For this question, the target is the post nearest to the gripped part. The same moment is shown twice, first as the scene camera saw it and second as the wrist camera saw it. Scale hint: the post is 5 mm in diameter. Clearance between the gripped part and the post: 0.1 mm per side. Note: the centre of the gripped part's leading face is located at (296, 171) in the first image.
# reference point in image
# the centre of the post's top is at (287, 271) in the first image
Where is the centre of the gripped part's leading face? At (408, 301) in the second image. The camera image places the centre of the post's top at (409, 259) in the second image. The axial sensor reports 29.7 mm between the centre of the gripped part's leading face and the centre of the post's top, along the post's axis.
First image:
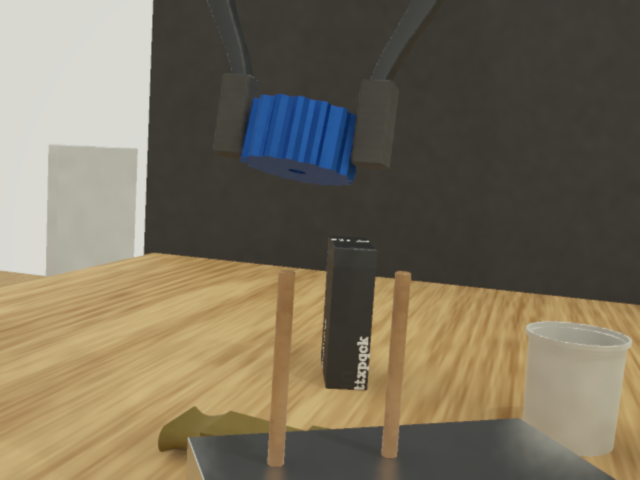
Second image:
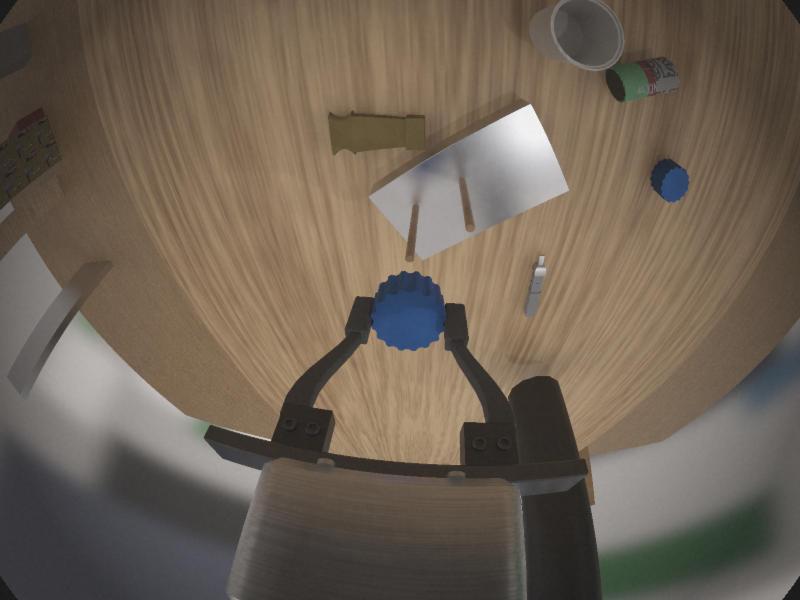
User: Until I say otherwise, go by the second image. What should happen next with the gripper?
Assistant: Swing the gripped part's rear end 3° to the left and 14° away from the viewer, pivoting on its leading end. Move the gripped part 2.3 mm to the left and 2.2 mm toward the viewer. Then slide it straight on.
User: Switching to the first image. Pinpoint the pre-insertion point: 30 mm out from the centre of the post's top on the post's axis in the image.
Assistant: (293, 169)
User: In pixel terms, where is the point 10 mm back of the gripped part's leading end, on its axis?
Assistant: (303, 138)
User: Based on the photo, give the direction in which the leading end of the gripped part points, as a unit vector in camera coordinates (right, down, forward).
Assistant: [-0.20, 0.98, -0.09]
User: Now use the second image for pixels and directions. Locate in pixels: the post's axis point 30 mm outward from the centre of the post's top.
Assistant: (404, 298)
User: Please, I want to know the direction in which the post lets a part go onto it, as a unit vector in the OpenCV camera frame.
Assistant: [0.10, -0.72, 0.69]
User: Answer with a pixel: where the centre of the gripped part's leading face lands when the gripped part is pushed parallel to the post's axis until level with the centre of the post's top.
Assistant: (413, 262)
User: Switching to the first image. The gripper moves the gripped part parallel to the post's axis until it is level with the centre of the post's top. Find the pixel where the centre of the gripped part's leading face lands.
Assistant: (290, 272)
